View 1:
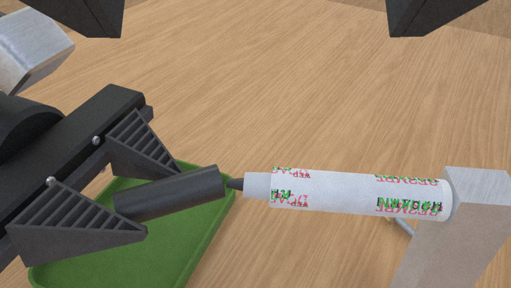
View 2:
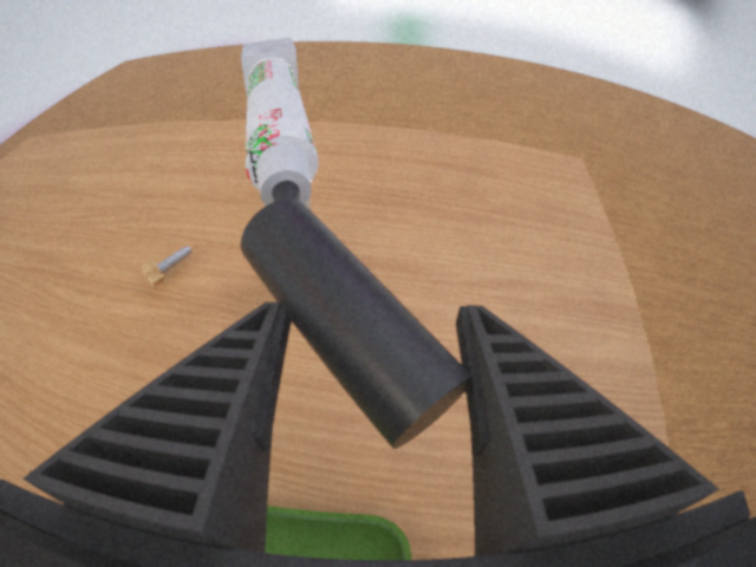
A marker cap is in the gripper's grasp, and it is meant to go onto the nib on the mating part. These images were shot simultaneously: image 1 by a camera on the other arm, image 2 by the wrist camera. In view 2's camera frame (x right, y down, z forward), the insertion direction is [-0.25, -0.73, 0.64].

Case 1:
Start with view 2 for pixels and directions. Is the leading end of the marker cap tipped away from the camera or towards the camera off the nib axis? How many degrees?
5° towards

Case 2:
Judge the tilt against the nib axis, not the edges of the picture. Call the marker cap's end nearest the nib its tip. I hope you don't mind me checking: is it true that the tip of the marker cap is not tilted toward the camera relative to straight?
No

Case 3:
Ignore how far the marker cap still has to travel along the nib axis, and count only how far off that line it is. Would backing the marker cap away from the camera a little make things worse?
Yes

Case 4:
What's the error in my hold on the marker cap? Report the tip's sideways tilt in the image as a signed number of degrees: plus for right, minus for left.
-24°

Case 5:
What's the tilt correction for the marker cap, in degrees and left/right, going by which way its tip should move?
24° right

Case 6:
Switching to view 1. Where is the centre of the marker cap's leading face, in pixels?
(220, 180)

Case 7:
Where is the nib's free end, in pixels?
(226, 183)

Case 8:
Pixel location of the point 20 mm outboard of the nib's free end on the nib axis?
(188, 180)

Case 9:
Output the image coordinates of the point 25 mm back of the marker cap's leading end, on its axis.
(173, 194)

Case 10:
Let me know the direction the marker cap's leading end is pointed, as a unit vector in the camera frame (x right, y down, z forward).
[0.94, -0.26, 0.22]

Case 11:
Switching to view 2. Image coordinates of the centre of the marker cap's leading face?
(276, 232)

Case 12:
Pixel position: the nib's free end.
(289, 213)

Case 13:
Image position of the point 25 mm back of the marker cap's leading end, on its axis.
(338, 305)

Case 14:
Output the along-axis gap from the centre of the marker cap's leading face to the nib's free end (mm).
3.9

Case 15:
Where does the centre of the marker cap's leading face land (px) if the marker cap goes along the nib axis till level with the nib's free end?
(275, 222)

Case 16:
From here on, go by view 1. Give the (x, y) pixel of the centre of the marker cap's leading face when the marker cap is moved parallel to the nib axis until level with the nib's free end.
(227, 181)

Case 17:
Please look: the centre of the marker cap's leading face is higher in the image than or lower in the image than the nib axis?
higher

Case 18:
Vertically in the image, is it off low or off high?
High

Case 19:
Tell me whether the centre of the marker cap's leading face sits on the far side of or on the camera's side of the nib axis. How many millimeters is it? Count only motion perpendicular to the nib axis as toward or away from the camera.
4.0 mm to the far side
